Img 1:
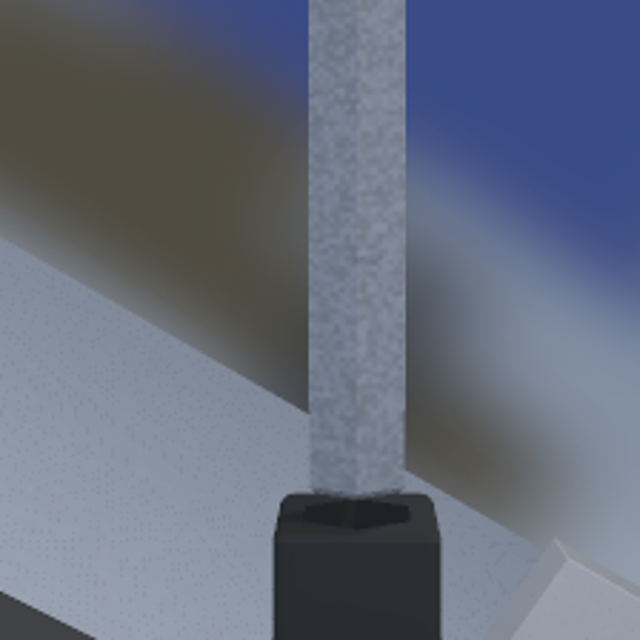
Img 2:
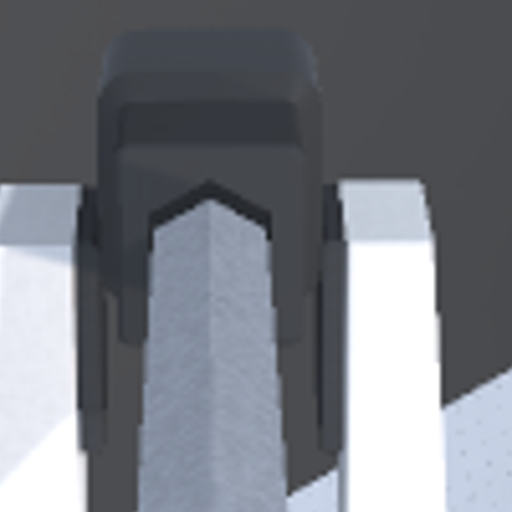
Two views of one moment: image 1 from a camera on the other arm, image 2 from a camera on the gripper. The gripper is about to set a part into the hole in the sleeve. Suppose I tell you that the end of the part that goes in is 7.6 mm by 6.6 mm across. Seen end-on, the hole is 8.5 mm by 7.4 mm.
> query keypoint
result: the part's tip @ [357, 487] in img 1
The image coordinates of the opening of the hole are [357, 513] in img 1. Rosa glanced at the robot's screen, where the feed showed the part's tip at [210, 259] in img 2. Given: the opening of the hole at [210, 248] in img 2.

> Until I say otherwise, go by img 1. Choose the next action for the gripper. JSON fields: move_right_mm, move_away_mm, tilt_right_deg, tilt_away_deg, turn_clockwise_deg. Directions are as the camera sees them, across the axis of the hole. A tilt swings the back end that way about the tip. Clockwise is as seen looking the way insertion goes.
{"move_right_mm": 0.0, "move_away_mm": 0.0, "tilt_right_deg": 0, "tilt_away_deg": 0, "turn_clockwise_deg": 0}
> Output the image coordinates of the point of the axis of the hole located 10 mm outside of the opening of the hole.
[357, 371]
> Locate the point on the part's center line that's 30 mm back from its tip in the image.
[357, 58]
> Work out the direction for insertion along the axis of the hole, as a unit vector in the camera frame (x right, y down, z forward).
[0.00, 1.00, 0.04]
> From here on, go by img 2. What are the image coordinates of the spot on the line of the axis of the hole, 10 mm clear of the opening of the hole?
[210, 308]
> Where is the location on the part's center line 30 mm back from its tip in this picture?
[212, 473]
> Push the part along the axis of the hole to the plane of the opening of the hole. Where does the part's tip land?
[210, 248]
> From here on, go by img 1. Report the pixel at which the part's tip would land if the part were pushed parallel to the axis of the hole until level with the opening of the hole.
[357, 513]
